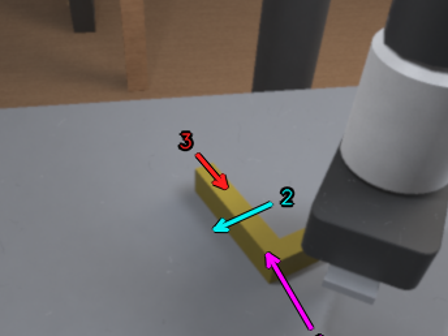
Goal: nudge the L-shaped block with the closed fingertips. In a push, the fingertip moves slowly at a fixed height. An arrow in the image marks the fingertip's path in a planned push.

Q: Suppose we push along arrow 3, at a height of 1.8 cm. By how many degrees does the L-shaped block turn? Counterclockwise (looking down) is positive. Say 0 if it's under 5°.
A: 0
